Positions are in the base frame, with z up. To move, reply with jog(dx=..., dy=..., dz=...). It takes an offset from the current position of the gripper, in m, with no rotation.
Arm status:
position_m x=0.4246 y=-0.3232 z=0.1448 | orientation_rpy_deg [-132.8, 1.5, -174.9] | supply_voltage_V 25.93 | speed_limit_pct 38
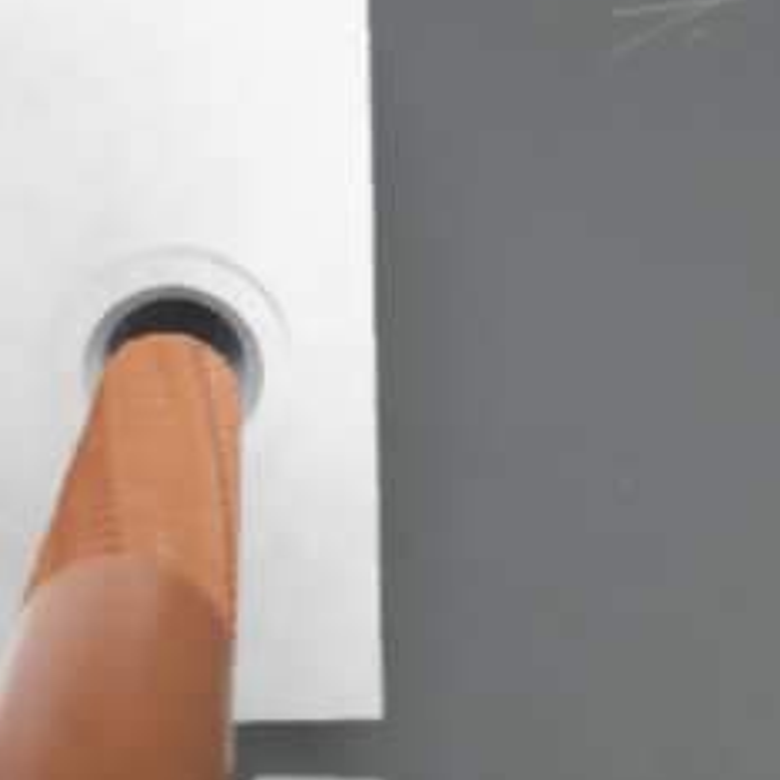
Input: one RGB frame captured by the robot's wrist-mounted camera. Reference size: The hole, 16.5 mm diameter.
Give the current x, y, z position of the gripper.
x=0.4246 y=-0.3232 z=0.1448
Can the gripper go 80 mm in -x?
jog(dx=-0.0800, dy=0.0000, dz=0.0000)
